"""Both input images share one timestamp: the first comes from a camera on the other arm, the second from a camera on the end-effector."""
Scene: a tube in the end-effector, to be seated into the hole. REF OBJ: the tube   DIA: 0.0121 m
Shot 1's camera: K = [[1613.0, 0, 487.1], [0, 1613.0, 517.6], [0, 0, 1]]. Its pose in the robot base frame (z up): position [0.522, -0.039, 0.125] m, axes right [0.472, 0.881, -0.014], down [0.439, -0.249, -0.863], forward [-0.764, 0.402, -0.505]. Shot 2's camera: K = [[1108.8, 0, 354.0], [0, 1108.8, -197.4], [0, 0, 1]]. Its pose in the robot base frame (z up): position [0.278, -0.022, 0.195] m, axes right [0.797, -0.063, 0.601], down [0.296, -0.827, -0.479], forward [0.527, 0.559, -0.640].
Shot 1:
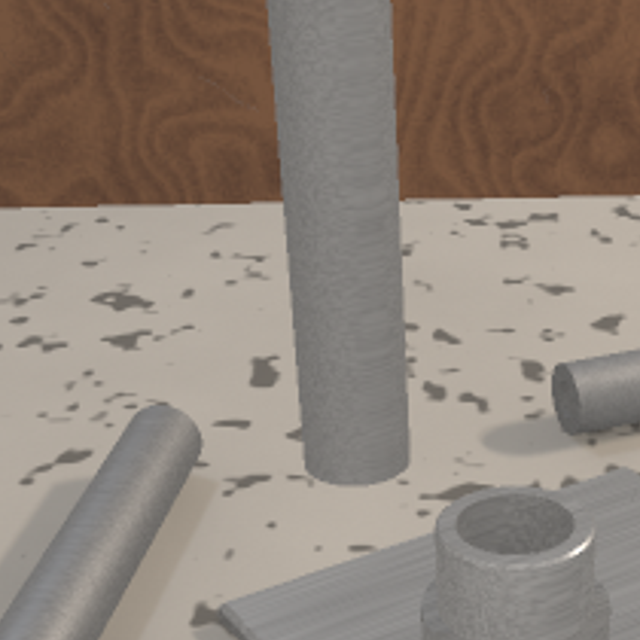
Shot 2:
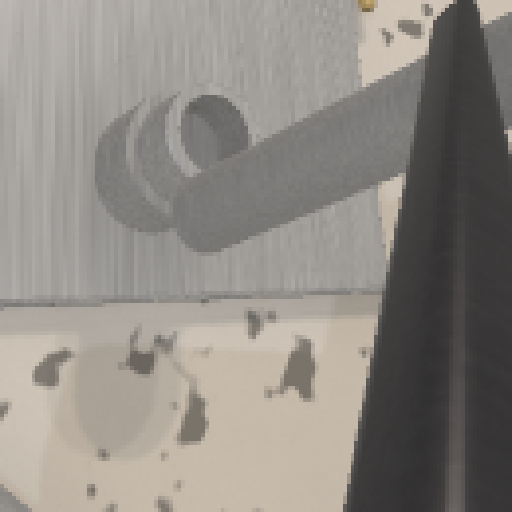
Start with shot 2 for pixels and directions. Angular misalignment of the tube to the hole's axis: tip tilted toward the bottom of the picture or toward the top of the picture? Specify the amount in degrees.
0.0°
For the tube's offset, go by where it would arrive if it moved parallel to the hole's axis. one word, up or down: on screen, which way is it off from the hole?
down
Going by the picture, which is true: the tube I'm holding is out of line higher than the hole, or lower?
lower
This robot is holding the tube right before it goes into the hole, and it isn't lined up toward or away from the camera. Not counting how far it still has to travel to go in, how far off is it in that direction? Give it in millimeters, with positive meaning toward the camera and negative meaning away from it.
+14.5 mm
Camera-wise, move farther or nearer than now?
Farther
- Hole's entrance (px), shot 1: [515, 523]
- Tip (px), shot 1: [357, 460]
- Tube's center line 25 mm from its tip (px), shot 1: [344, 254]
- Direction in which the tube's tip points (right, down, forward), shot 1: [0.01, 0.86, 0.50]
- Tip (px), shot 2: [205, 213]
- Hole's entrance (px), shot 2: [215, 133]
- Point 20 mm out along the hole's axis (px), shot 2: [278, 98]
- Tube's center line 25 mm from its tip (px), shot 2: [294, 171]
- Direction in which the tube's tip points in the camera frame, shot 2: [-0.60, 0.48, 0.64]
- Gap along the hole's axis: 9.4 mm
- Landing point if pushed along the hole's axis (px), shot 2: [175, 227]
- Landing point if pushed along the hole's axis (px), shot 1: [361, 531]
